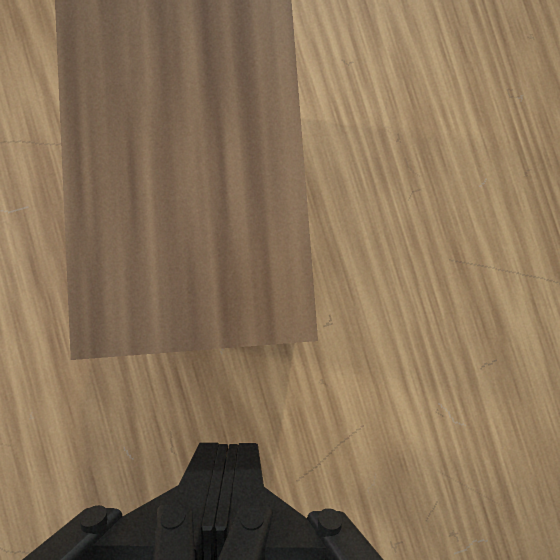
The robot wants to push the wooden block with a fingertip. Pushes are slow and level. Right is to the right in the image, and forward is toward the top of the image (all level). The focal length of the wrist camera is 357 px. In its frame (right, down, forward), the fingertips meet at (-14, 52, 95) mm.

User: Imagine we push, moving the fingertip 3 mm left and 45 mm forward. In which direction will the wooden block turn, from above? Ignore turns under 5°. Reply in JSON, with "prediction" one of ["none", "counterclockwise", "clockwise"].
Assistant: {"prediction": "none"}
